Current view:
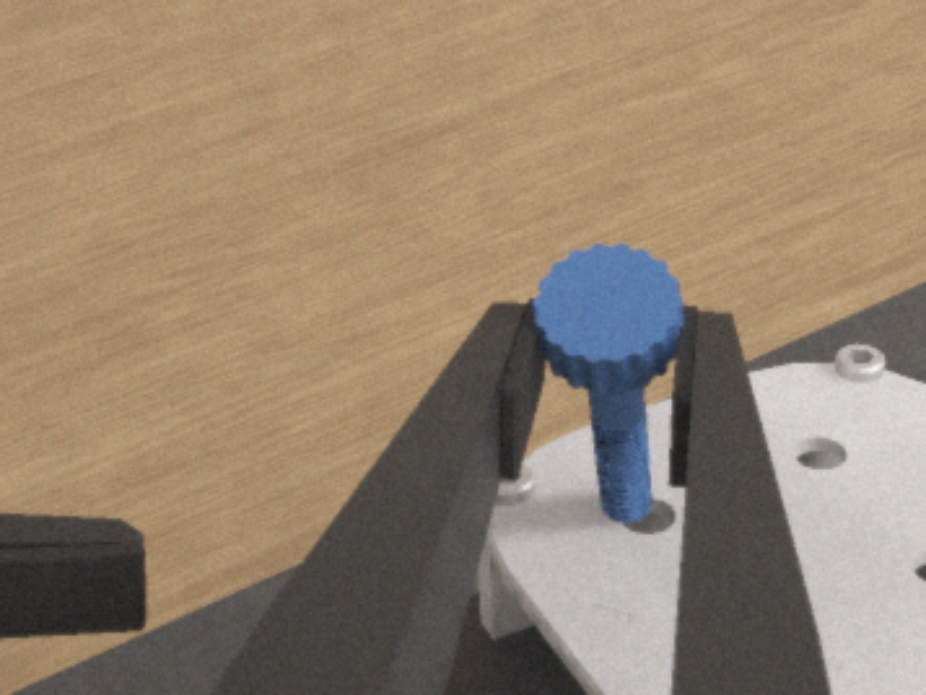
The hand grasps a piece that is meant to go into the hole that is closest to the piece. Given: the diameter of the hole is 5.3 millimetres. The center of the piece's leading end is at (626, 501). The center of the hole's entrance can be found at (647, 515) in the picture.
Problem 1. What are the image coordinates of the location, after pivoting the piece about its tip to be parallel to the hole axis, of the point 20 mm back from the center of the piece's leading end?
(626, 322)
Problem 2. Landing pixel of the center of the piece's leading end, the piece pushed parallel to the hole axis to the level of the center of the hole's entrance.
(626, 509)
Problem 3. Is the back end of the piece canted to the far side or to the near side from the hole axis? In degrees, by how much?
21° to the near side
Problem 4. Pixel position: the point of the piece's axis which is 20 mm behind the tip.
(615, 381)
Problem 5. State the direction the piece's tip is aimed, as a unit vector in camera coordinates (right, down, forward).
[0.02, 0.63, 0.78]
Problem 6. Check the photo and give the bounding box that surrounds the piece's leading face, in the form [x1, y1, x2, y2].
[600, 479, 652, 523]
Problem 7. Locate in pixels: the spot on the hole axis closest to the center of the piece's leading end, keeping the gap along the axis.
(647, 507)
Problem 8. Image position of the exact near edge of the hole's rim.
(647, 534)
